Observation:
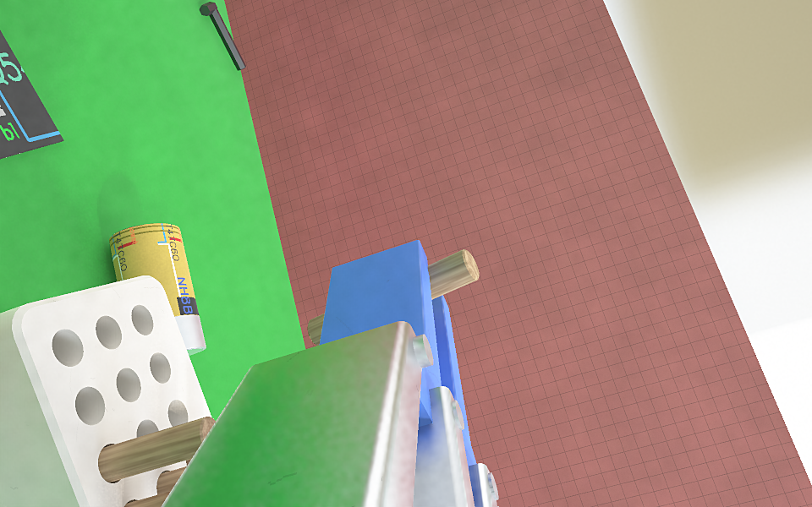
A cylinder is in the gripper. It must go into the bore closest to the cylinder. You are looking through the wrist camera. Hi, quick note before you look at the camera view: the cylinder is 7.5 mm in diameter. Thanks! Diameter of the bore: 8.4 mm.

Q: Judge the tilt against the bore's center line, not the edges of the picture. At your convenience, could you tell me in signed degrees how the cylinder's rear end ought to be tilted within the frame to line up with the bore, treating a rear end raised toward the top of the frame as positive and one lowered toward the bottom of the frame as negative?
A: -6°
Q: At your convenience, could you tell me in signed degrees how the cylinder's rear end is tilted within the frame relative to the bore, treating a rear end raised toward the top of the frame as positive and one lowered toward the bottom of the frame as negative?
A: +6°
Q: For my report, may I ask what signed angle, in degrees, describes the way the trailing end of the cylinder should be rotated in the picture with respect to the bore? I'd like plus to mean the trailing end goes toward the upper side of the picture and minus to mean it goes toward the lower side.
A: -6°
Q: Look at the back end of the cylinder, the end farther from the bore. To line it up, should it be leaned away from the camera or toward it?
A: Away
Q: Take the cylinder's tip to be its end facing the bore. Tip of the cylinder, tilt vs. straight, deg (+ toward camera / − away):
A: -13°
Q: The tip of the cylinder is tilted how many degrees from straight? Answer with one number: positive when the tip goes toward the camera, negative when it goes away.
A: -13°
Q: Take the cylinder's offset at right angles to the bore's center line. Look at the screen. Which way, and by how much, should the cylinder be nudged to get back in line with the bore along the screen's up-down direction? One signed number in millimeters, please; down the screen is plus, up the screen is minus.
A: -3.8 mm
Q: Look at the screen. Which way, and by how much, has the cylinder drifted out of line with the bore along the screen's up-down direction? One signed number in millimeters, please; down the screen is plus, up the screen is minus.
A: +3.8 mm
